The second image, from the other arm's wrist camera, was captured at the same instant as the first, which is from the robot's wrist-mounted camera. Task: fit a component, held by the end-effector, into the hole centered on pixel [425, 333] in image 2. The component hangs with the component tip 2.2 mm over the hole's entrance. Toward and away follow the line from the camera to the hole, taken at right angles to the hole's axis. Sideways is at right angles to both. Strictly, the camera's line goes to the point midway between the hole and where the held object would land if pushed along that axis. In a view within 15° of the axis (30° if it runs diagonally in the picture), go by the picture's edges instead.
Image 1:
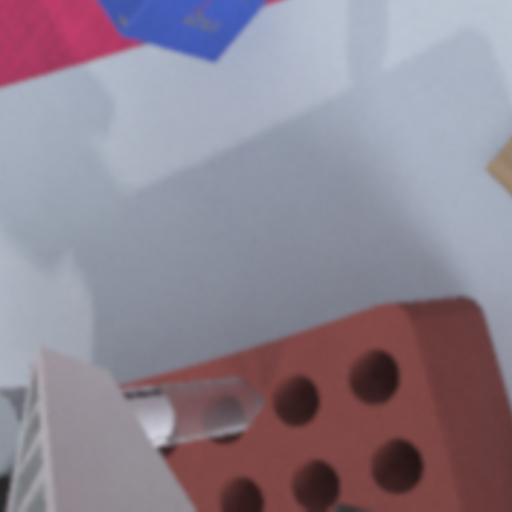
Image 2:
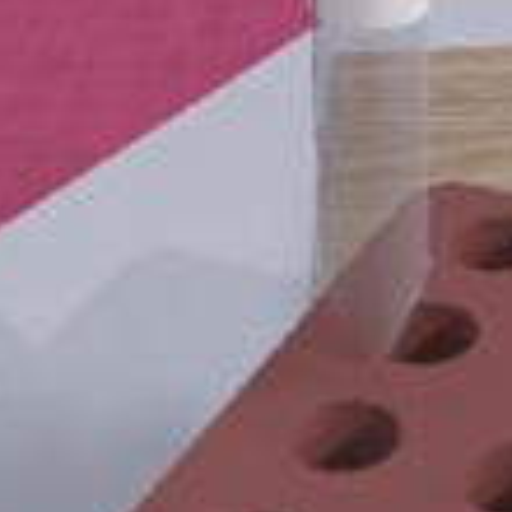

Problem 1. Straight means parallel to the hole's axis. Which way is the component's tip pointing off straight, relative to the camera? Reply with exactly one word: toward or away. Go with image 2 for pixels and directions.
toward
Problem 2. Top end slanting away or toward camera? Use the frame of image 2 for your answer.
away
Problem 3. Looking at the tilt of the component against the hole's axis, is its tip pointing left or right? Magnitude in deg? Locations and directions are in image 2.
left, 3°
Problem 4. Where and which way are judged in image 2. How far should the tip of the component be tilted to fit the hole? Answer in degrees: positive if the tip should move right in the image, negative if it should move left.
+3°
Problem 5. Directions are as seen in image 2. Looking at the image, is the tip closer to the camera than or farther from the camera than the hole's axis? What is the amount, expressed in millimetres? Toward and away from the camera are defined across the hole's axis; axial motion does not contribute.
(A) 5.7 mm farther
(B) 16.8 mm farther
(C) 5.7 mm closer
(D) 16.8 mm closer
C
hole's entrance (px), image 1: (295,400)
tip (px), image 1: (258,400)
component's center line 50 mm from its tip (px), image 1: (109,421)
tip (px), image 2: (376,351)
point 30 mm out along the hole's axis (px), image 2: (409,90)
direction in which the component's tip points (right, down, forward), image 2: [-0.01, 0.86, 0.50]
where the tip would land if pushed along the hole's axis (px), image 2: (377,367)
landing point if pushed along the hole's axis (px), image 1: (264,399)
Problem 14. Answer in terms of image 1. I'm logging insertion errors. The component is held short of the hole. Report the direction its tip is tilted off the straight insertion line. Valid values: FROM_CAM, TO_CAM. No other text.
FROM_CAM
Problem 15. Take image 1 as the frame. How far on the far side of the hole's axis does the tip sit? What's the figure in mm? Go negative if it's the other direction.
7.7
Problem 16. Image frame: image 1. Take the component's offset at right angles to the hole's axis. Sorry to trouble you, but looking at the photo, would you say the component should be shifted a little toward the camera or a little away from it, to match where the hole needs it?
toward
